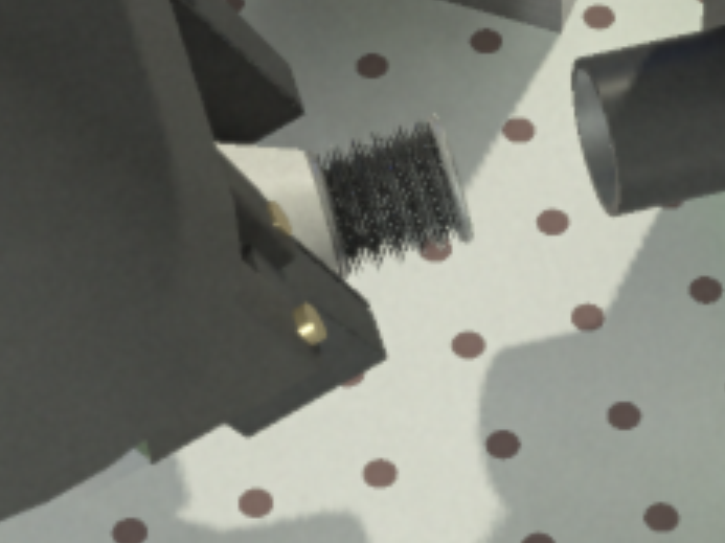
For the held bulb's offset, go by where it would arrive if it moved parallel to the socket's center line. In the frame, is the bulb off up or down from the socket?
down

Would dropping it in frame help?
No

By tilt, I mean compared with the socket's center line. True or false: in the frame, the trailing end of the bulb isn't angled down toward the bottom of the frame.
False

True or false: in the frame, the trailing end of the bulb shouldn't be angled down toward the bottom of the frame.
True

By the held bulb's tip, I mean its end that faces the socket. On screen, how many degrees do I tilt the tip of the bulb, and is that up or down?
4°, down

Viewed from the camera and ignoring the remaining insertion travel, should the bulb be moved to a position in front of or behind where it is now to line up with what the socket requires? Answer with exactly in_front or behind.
behind

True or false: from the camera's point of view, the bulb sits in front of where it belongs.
True

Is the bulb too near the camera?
Yes

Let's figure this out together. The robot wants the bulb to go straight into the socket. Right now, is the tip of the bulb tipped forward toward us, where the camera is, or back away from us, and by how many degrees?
Forward toward us, 6 degrees.
